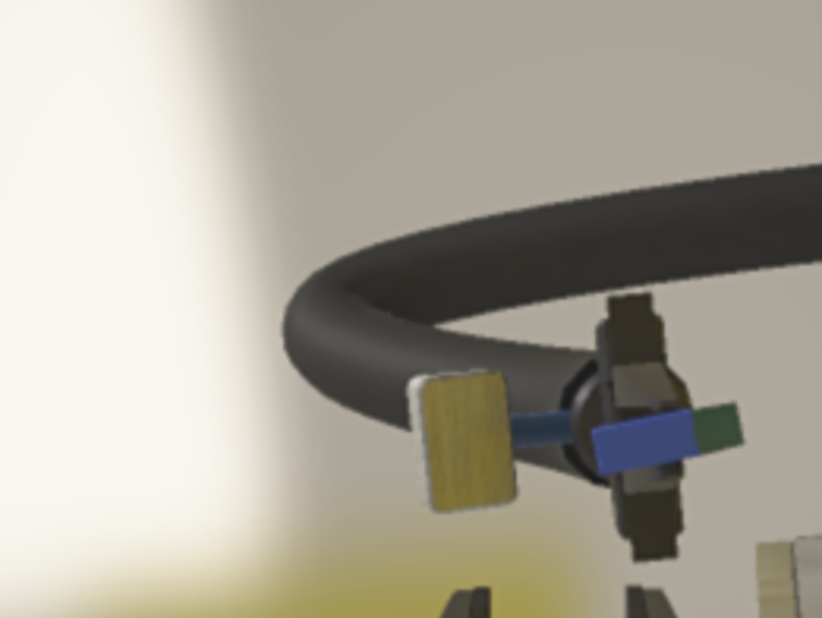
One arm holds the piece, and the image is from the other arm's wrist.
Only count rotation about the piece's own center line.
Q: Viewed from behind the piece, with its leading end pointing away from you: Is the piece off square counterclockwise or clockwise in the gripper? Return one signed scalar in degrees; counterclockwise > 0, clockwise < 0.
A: -6
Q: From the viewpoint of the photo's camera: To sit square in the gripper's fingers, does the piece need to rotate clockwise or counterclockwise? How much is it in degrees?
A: Clockwise, 6 degrees
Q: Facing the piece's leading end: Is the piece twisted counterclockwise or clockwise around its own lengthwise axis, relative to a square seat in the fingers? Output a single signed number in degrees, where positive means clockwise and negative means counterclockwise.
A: -6
